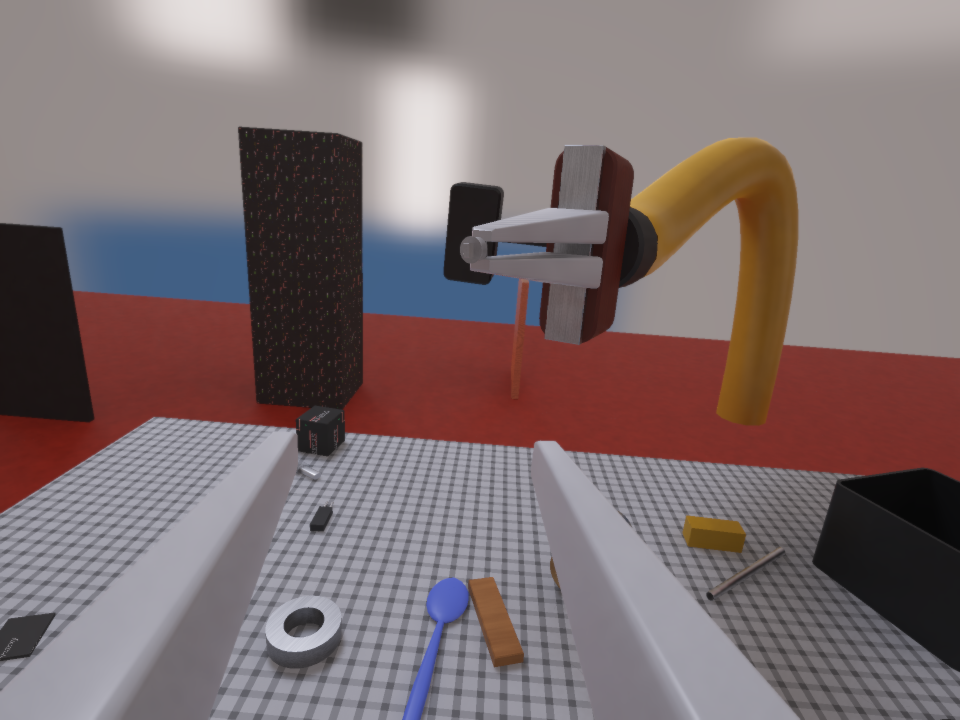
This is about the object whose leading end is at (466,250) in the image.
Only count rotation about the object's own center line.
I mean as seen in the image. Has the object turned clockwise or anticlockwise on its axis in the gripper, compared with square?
Anticlockwise
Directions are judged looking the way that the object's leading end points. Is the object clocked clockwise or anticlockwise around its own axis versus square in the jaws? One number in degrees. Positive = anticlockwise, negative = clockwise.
-6.2
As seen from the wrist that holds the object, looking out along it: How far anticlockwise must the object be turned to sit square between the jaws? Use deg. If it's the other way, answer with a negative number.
6.2
